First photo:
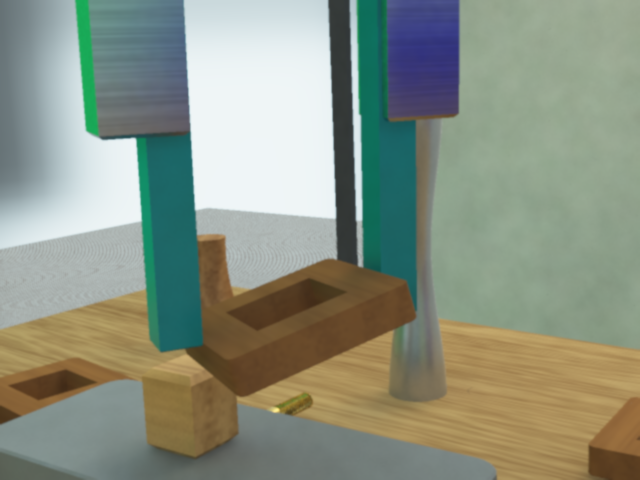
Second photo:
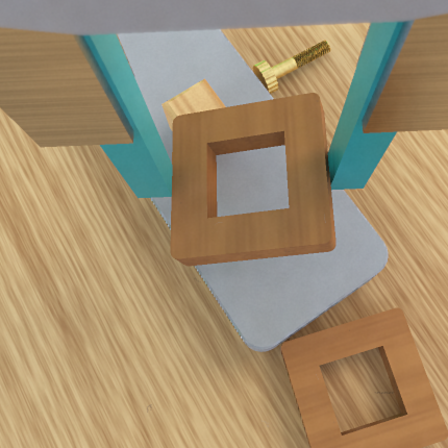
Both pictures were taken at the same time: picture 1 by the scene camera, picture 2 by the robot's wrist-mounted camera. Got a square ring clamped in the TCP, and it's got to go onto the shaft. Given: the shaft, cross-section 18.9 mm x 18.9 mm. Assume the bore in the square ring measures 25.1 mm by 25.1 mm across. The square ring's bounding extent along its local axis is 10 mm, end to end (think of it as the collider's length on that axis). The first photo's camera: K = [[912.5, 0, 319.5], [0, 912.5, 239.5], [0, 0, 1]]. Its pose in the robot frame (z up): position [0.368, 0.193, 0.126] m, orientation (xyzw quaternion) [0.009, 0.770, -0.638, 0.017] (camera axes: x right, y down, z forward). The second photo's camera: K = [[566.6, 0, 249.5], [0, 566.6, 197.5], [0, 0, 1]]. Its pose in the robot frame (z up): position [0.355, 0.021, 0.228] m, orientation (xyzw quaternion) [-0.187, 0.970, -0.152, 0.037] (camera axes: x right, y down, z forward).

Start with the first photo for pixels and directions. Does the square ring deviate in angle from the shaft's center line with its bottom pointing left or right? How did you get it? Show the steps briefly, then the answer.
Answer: Bottom at x=295, y=336
10 mm back along its center line: x=284, y=301
If it were straight, that would be at x=294, y=299
The difference has a component of 9.9 px left
At about 3.9 px/mm, that's 9.9 / 3.9 = 2.5 mm
Its back end leans asin(2.5 / 10) = 14° that way, so its bottom points right
Final answer: right
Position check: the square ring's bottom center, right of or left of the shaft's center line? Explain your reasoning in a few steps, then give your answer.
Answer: Bottom at x=295, y=336, shaft at x=188, y=364
Gap along the axis ≈ 14.7 mm
Pushed straight on, it lands at x=298, y=390
Its miss has a component of 108.1 px right
Scale that way ≈ 3.66 px/mm
Offset = 108.1 / 3.66 = 29.5 mm
Final answer: right
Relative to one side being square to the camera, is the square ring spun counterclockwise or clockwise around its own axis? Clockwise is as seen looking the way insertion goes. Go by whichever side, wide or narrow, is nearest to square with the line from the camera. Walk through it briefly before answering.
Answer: Across its bottom, its midline runs from x=210, y=374 to x=375, y=301
Square to the camera, that would run from x=206, y=366 to x=384, y=307
So it's rolled about 17° counterclockwise
Final answer: counterclockwise
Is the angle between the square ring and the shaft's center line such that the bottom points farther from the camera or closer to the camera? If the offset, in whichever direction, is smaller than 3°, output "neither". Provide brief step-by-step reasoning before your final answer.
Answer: Bottom at x=295, y=336
10 mm back along its center line: x=284, y=301
If it were straight, that would be at x=294, y=299
The difference has a component of 0.3 px closer to the camera
At about 0.99 px/mm, that's 0.3 / 0.99 = 0.3 mm
Its back end leans asin(0.3 / 10) = 2° that way, so its bottom points farther from the camera
Final answer: neither
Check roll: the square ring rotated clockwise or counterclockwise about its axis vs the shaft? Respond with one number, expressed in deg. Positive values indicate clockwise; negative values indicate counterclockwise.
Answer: 32
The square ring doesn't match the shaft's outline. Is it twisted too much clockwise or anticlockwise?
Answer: clockwise
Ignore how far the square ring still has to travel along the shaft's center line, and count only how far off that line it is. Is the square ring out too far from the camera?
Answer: No
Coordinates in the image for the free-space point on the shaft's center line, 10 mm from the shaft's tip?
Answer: x=186, y=331
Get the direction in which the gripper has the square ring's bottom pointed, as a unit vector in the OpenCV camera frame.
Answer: [0.29, 0.93, 0.23]
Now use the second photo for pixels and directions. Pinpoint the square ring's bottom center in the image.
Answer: x=254, y=185
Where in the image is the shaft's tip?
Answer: x=196, y=107
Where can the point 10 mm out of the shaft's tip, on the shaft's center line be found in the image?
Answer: x=193, y=94
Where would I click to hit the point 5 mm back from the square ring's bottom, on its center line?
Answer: x=250, y=179
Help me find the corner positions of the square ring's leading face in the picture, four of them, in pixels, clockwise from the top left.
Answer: x=183, y=129, x=323, y=106, x=337, y=251, x=182, y=267
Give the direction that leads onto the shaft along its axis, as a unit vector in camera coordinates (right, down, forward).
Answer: [0.01, 0.31, 0.95]
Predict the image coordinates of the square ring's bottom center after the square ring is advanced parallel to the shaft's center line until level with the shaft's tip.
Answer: x=254, y=199
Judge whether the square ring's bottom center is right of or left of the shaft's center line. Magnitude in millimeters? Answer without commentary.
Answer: 15.5 mm right
